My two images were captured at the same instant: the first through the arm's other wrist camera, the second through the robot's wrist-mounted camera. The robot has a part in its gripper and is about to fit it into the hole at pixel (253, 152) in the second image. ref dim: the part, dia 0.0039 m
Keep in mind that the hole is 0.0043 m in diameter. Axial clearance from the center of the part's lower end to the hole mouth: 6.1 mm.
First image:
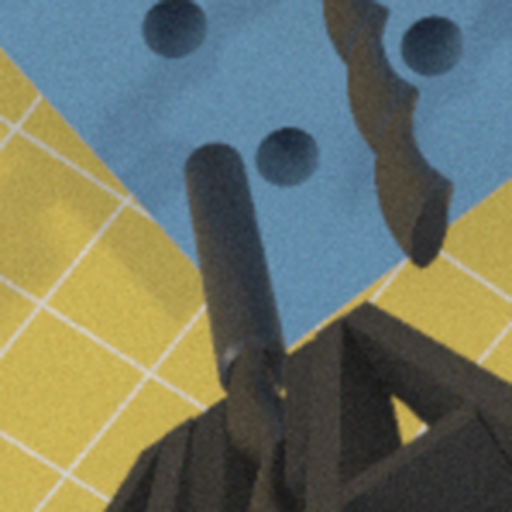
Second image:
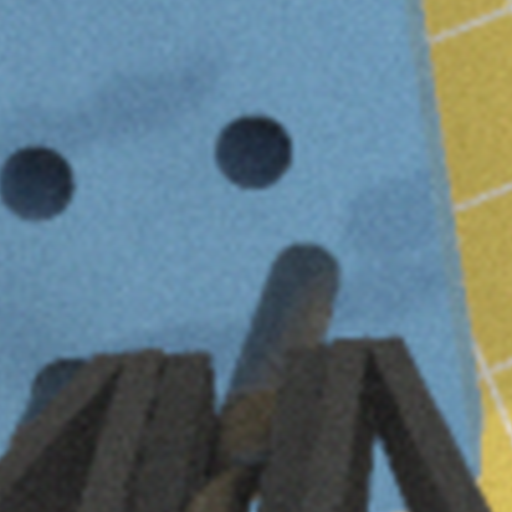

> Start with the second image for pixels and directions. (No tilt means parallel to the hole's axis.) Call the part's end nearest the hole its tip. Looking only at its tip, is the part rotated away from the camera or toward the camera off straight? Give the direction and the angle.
Toward the camera, 2°
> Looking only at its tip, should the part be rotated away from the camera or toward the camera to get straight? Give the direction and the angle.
Away from the camera, 2°
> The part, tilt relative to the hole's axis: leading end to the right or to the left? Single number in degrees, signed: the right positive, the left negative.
1
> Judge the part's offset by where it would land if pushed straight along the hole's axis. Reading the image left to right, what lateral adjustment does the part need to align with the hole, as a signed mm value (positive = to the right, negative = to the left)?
-4.7 mm
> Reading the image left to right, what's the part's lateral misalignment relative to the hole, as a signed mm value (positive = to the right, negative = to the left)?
+4.7 mm
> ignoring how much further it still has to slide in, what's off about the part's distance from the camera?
it's too far
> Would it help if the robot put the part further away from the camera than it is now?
No
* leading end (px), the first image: (213, 168)
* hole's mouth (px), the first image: (287, 157)
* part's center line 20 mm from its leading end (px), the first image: (249, 344)
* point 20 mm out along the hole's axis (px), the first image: (328, 333)
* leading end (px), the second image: (306, 275)
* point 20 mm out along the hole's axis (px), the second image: (218, 252)
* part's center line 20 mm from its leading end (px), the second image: (264, 404)
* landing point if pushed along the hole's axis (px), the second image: (313, 243)
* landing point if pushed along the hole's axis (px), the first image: (205, 120)
